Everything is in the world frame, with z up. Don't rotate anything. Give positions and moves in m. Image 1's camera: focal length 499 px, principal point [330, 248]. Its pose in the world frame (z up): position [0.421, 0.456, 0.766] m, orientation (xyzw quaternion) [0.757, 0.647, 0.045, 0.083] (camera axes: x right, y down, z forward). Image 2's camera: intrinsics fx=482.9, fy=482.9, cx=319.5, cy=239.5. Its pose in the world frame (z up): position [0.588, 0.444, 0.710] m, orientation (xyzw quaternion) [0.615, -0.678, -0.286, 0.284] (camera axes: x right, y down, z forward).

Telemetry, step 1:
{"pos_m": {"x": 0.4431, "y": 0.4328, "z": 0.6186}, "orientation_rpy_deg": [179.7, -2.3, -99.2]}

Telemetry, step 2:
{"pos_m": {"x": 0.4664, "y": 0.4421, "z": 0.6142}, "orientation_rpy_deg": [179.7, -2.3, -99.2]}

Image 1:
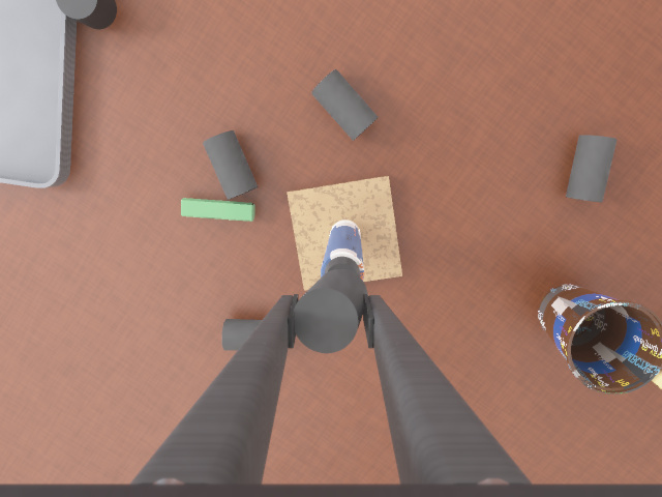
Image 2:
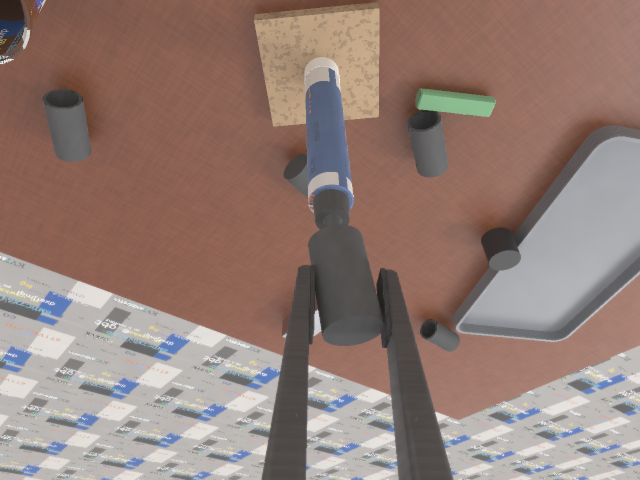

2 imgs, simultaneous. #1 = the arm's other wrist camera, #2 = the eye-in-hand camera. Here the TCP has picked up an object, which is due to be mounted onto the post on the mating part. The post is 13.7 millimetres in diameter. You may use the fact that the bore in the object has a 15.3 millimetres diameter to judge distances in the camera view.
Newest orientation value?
[179.7, -2.3, -99.2]
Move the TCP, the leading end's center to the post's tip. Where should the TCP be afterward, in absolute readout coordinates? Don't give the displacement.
{"x": 0.4640, "y": 0.4426, "z": 0.6081}
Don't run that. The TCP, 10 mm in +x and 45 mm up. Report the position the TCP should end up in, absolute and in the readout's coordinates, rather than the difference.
{"x": 0.4764, "y": 0.4421, "z": 0.6592}
